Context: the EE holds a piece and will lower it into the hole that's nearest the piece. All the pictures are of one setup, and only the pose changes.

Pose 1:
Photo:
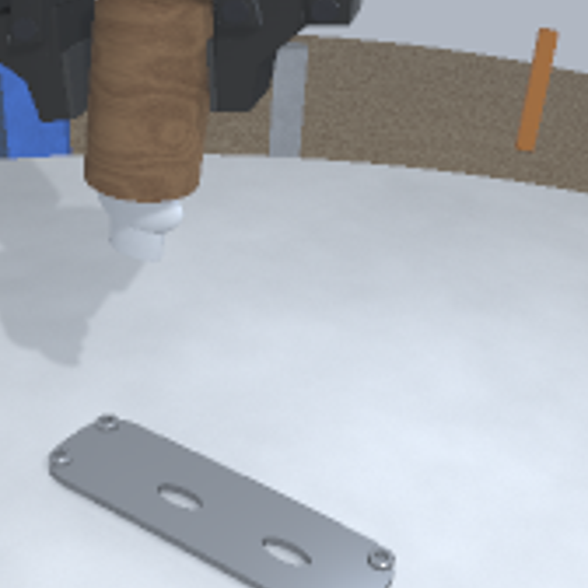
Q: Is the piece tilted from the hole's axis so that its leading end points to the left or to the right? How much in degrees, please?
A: 6 degrees left

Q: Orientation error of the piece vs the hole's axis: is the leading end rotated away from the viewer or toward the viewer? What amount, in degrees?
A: 5 degrees away

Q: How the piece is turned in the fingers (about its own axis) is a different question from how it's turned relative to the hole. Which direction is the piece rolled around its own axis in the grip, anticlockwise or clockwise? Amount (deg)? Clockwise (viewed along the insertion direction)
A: 21 degrees clockwise

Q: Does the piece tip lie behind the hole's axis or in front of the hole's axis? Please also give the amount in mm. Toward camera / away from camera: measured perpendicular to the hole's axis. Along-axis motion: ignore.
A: 4.6 mm behind

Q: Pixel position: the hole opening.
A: [179, 495]

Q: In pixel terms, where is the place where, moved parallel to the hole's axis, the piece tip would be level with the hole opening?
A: [147, 486]

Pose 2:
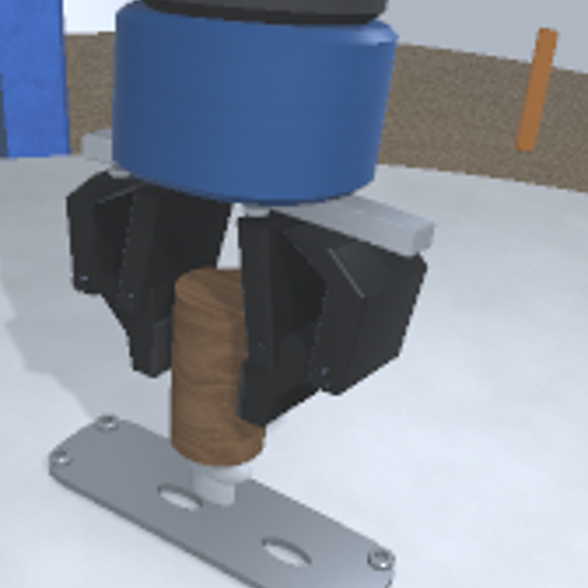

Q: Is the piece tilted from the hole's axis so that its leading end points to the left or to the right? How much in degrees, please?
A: 3 degrees left

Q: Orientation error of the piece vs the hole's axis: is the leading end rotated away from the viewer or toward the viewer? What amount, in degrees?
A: 1 degree toward

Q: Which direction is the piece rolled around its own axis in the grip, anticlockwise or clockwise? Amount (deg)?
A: 0 degrees

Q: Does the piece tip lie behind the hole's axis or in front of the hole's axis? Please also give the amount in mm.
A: 1.2 mm in front

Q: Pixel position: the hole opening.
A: [179, 495]

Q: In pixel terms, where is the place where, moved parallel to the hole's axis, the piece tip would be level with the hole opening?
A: [212, 498]
